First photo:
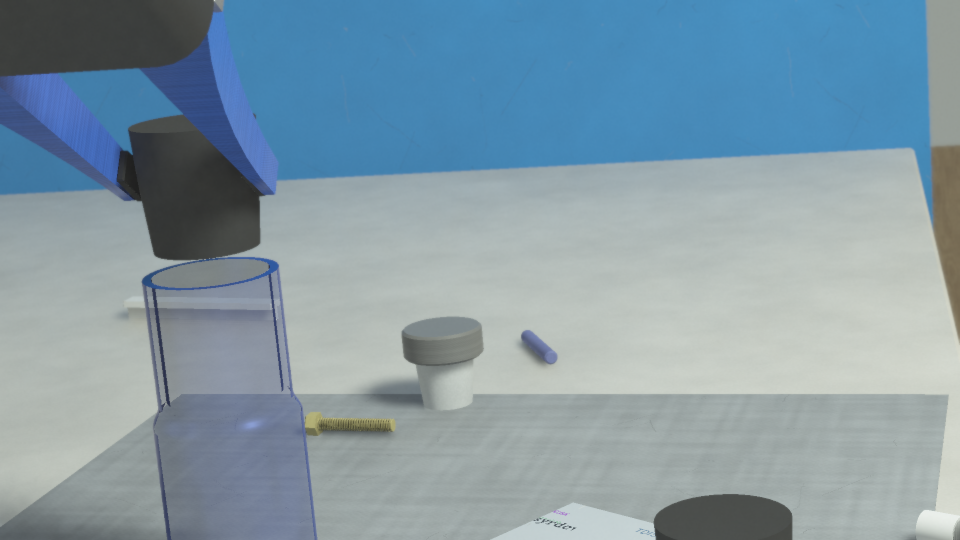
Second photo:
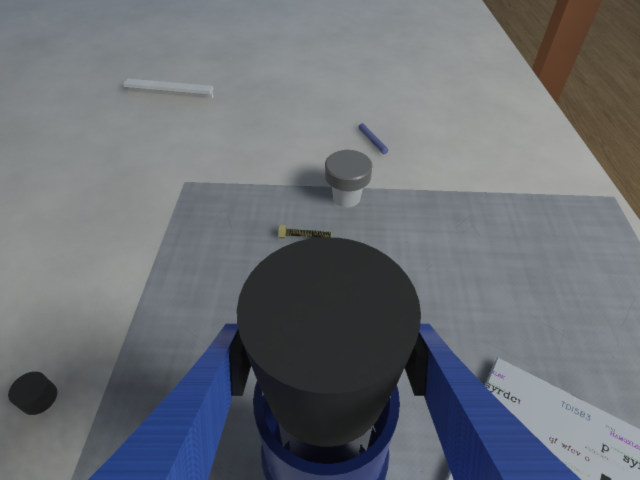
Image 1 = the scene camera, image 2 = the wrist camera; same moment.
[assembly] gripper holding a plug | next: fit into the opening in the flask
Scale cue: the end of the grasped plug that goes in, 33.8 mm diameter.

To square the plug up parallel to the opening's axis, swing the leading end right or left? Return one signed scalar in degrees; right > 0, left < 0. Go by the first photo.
0

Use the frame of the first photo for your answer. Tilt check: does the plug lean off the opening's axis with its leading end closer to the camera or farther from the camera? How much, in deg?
0°
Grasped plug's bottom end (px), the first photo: [207, 247]
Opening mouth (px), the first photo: [210, 272]
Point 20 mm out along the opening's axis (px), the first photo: [202, 204]
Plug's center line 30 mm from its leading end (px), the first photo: [194, 144]
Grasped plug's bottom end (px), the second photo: [326, 384]
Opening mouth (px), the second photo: [326, 395]
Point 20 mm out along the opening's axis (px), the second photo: [327, 361]
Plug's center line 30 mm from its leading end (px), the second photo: [328, 322]
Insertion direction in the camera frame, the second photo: [0.00, 0.67, 0.75]
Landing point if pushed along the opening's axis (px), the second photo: [326, 396]
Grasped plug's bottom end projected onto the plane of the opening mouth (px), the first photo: [210, 273]
